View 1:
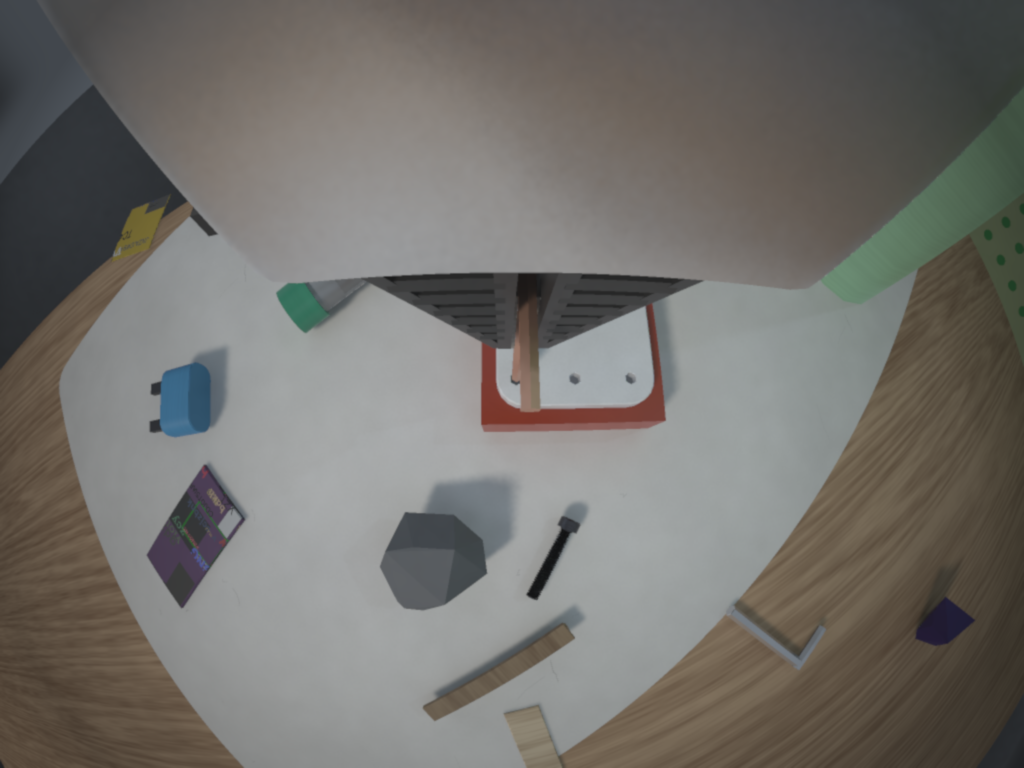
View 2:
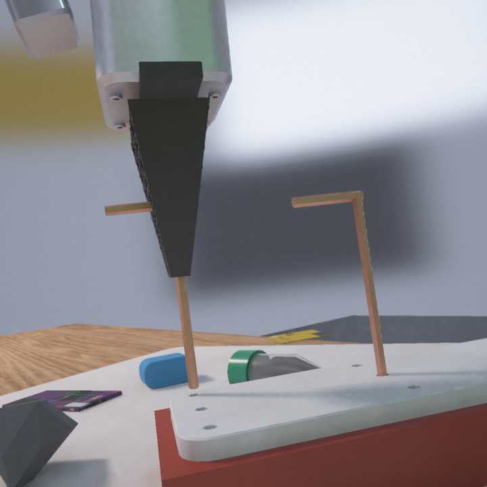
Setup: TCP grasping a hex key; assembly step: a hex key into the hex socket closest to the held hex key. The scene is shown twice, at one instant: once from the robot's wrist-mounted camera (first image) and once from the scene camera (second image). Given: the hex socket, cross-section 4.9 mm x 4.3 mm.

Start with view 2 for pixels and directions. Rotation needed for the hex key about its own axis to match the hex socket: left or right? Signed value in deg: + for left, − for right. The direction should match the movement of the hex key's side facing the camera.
0

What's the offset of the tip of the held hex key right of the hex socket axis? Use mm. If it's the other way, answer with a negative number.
0.0
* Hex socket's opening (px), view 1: (516, 378)
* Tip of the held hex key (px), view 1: (516, 377)
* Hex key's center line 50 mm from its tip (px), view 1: (521, 326)
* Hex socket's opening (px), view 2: (195, 394)
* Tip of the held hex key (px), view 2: (194, 388)
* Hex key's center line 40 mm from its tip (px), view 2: (181, 288)
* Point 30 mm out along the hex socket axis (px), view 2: (185, 320)
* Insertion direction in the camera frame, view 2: [0.13, 0.99, -0.06]
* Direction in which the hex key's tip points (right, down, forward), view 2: [0.13, 0.99, -0.06]
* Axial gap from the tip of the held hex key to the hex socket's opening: 2.7 mm
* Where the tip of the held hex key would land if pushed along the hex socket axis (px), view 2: (195, 394)
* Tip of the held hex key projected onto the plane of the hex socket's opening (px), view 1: (516, 378)
